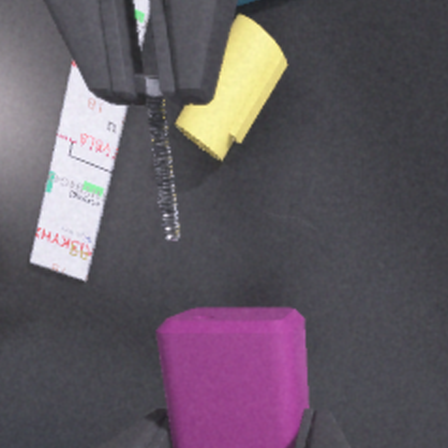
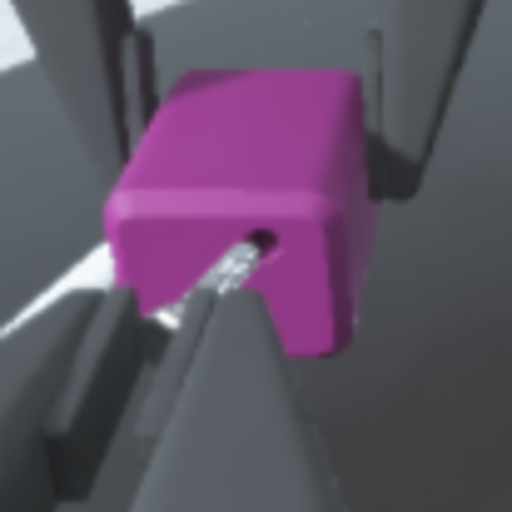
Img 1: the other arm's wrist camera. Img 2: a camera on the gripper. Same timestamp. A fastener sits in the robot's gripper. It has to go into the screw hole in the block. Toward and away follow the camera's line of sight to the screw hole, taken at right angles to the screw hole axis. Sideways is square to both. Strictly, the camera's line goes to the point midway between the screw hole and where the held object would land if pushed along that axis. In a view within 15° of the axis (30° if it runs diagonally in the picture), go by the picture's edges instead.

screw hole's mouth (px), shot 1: x=203, y=317
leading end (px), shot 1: x=172, y=238
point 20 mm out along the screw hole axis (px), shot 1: x=191, y=209
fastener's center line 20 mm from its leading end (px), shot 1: x=156, y=107
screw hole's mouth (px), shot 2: x=263, y=244
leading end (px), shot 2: x=245, y=257
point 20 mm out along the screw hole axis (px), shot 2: x=229, y=344
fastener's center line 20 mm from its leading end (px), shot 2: x=177, y=326
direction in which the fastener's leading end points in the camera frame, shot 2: [0.11, -0.36, 0.92]
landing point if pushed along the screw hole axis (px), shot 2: x=269, y=187
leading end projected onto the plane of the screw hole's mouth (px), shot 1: x=183, y=323

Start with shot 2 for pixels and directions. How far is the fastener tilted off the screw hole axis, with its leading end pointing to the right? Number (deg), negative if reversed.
10

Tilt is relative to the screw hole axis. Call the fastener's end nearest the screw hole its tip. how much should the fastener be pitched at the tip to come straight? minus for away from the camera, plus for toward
+10°

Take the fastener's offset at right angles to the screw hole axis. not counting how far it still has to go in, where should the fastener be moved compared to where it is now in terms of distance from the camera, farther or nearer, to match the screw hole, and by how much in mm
farther, 7.3 mm
